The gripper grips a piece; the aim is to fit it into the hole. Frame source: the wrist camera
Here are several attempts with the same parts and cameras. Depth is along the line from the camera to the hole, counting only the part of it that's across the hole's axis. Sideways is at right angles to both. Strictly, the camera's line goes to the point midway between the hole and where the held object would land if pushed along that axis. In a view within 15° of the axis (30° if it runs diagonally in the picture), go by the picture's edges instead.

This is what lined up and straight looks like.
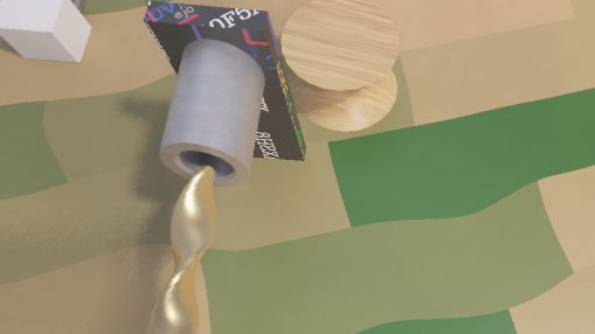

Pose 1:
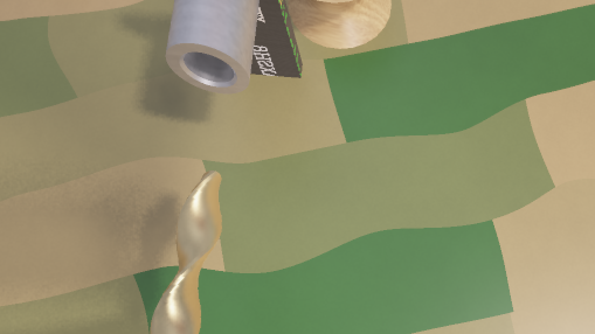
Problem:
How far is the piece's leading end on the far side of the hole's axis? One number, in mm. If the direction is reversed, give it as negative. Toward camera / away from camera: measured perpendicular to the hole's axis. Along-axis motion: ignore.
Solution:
-2.4
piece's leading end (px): (211, 179)
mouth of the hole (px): (209, 70)
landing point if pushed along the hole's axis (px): (226, 69)

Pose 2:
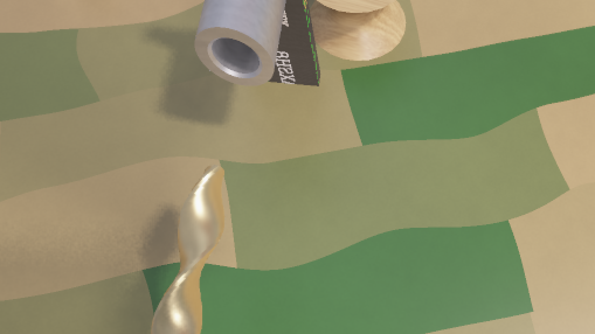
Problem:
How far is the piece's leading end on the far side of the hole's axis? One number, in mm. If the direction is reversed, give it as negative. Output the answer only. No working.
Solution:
-2.3
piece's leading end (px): (214, 173)
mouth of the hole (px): (235, 59)
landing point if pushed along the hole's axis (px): (238, 52)

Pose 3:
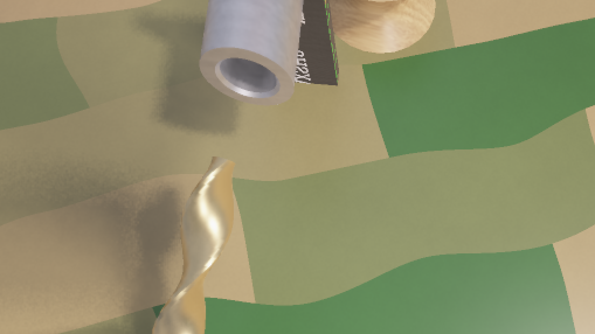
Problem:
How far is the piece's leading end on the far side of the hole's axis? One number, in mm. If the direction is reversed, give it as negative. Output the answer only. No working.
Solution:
-3.7
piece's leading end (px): (223, 160)
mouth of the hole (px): (248, 79)
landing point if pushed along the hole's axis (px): (236, 62)

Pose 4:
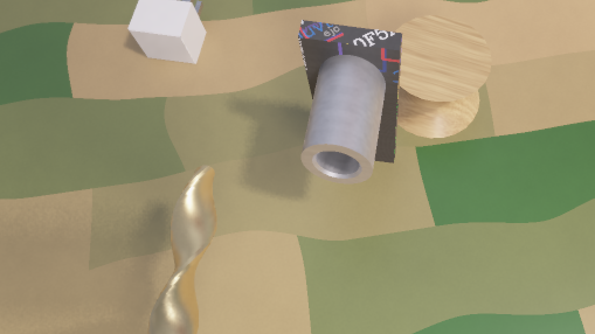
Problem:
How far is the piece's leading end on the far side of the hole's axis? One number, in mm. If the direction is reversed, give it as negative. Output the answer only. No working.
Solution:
-0.6
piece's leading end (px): (204, 173)
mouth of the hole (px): (337, 165)
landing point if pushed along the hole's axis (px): (218, 126)
